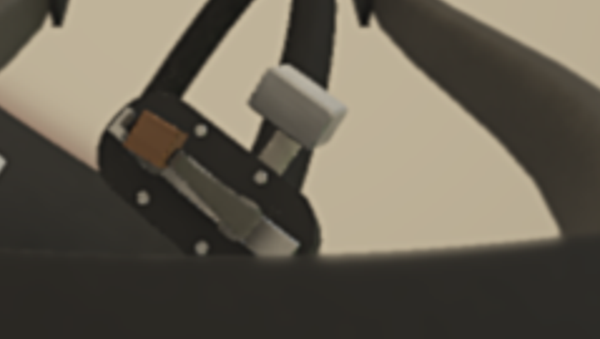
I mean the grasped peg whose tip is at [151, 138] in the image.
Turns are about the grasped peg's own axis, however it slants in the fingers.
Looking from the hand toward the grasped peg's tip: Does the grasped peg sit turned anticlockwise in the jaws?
no
